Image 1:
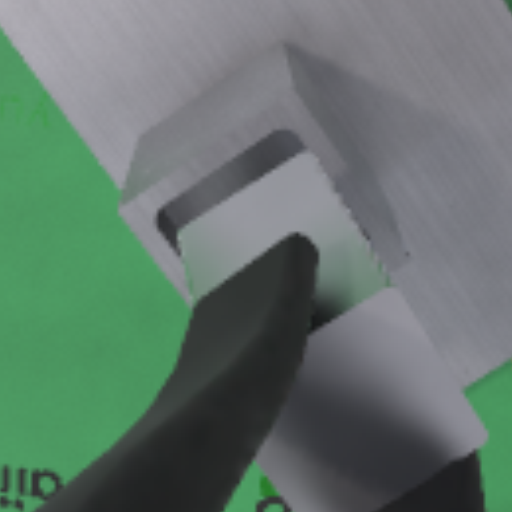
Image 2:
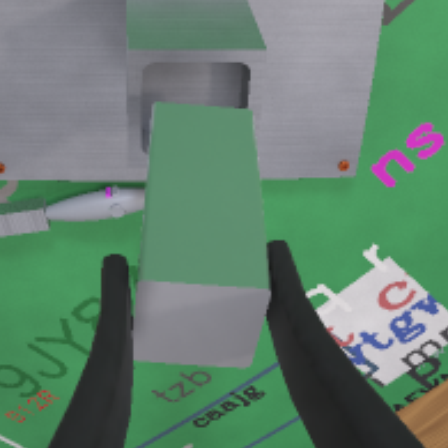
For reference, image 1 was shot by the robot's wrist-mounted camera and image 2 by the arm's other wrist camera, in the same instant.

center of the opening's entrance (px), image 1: (265, 235)
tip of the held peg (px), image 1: (282, 252)
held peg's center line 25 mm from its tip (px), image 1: (309, 315)
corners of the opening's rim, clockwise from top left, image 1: (148, 216), (287, 121), (381, 255), (244, 344)
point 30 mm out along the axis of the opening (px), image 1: (271, 302)
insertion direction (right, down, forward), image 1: [-0.10, -0.31, 0.95]
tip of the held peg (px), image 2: (198, 146)
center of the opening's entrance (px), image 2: (194, 110)
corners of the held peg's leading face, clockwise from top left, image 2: (152, 101), (253, 109), (239, 187), (146, 180)
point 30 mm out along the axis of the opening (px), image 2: (205, 179)
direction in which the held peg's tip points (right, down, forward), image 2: [0.09, -0.52, 0.85]
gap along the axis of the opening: 12.7 mm
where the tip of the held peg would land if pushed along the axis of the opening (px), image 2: (193, 119)
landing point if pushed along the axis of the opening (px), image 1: (279, 227)
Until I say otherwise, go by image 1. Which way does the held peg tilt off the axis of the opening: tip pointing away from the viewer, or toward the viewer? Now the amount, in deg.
toward, 2 deg
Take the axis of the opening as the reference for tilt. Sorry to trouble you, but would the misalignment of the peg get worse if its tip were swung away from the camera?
No
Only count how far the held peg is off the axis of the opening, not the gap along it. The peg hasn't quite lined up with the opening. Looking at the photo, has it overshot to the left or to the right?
It has overshot to the right.
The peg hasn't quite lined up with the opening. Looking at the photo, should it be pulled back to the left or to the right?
It should be pulled back to the left.
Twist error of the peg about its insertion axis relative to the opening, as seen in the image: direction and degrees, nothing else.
clockwise 3°
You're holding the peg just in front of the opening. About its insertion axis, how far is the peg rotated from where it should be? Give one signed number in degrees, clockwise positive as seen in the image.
+3°
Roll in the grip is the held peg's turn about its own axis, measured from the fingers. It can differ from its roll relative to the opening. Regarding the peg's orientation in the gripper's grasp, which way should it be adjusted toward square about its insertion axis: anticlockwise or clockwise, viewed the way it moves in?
Anticlockwise
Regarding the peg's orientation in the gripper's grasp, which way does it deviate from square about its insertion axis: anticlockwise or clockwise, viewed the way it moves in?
Clockwise
